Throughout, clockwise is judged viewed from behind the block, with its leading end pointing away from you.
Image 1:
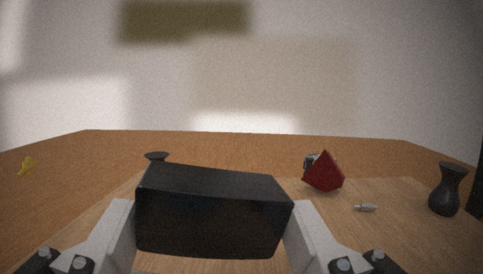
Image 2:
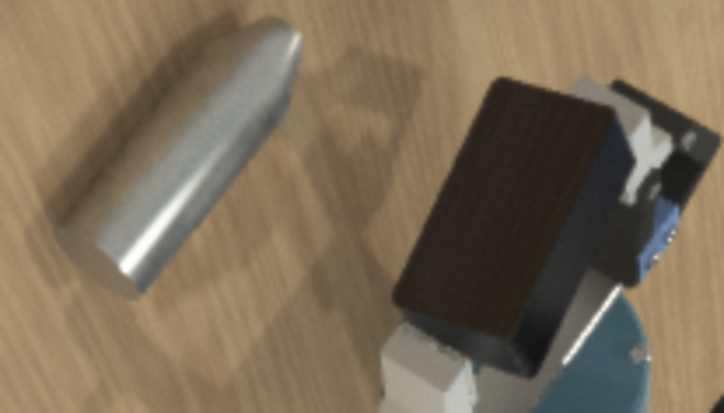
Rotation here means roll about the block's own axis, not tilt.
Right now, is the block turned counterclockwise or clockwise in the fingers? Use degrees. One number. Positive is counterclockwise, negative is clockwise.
-9

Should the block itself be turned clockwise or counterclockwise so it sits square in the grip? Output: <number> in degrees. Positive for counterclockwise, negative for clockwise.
9
